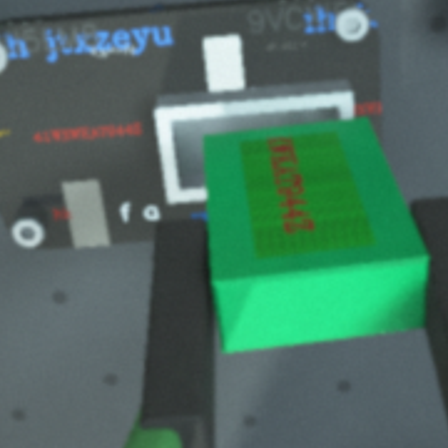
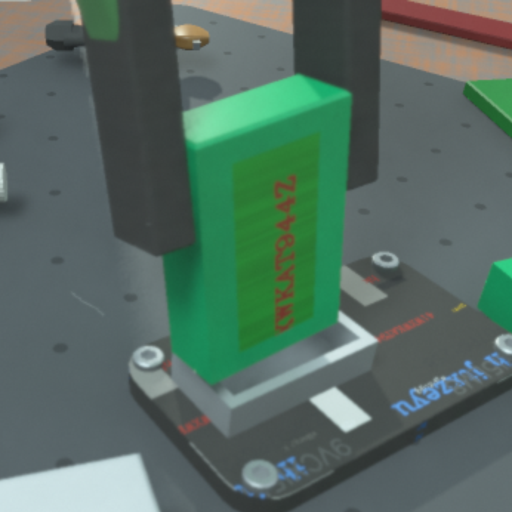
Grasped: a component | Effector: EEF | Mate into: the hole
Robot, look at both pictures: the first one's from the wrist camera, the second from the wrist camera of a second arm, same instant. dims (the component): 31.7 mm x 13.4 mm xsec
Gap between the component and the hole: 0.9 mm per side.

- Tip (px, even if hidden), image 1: (287, 155)
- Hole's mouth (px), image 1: (258, 148)
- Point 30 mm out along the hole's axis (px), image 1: (260, 215)
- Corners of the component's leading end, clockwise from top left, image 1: (206, 136), (363, 118), (364, 173), (212, 190)
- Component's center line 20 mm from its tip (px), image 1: (300, 209)
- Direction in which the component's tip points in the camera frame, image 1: [-0.10, -0.49, 0.86]
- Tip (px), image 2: (255, 339)
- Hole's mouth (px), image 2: (276, 345)
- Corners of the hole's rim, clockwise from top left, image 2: (189, 352), (313, 301), (361, 338), (233, 396)
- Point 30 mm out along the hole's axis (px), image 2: (296, 219)
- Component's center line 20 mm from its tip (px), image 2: (254, 253)
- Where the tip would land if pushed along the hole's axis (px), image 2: (254, 353)
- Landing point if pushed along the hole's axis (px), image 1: (286, 148)

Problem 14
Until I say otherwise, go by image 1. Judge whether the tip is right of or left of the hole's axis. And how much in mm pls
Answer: Right, 5.6 mm

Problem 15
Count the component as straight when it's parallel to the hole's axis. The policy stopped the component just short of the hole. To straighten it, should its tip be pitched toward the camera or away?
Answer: Its tip should be pitched away from the camera.

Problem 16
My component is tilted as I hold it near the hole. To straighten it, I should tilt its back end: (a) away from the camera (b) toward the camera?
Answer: b

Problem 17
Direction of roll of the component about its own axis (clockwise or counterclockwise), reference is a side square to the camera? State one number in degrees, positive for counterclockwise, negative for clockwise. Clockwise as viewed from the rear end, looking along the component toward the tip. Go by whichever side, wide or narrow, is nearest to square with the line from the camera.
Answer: -8

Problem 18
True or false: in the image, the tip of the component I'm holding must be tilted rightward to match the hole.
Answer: True
